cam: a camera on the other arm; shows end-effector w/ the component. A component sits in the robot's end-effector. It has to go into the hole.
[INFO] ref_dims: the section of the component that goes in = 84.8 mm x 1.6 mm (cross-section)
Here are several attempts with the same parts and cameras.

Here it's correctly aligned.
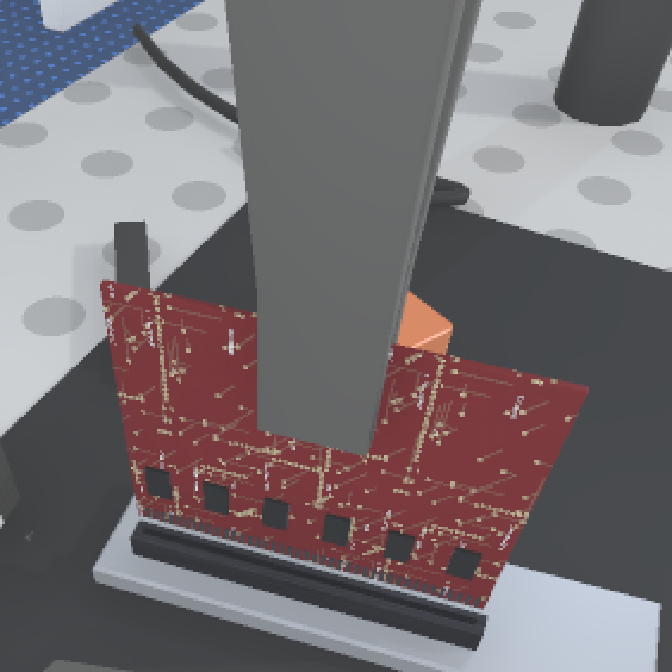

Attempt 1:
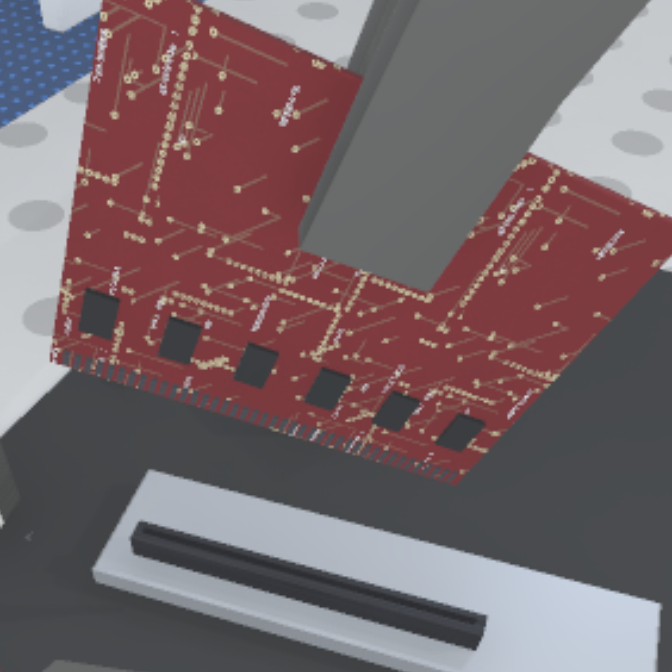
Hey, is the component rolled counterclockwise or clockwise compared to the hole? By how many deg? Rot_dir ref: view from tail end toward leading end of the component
counterclockwise, 16°

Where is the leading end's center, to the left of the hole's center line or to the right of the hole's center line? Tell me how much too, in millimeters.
left, 10.3 mm

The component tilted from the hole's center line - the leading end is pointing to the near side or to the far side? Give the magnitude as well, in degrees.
far side, 4°

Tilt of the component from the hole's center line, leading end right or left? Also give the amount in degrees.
left, 19°

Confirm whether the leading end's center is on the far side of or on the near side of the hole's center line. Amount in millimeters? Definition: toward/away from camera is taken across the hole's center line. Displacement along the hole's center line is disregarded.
far side, 2.7 mm

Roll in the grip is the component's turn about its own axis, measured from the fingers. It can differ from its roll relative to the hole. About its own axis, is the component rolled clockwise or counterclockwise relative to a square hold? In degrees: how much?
clockwise, 4°
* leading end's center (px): (267, 425)
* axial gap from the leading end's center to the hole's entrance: 43.2 mm

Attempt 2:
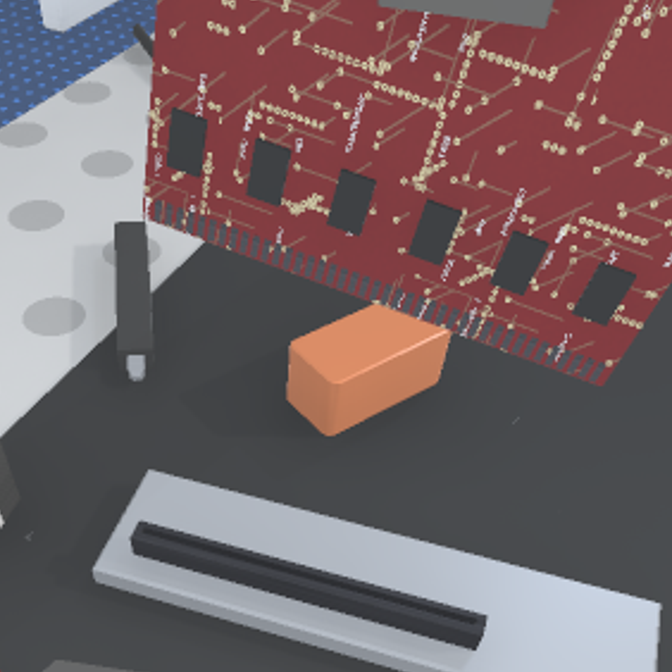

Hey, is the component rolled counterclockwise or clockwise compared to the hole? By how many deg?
0°

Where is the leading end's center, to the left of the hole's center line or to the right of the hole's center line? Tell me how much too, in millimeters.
right, 5.6 mm

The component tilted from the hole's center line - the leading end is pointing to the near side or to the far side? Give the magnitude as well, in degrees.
near side, 5°

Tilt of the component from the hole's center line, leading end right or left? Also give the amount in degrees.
left, 9°

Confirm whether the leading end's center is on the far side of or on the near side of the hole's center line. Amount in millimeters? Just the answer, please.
far side, 9.6 mm
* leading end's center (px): (369, 299)
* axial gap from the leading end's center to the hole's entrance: 67.0 mm
